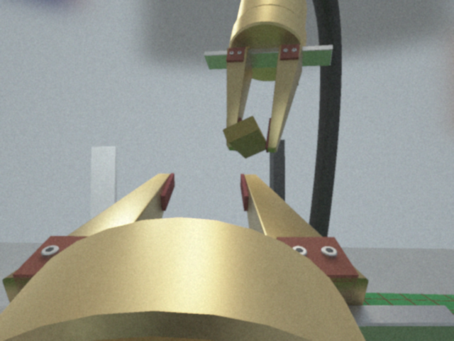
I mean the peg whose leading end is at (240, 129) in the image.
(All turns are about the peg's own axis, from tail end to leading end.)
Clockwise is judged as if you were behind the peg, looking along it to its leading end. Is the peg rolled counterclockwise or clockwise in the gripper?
Clockwise

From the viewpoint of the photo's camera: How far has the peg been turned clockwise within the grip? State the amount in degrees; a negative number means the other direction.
-27

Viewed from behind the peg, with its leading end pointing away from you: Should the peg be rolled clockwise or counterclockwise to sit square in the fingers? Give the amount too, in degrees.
27° counterclockwise

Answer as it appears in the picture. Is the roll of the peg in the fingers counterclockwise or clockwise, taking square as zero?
Counterclockwise
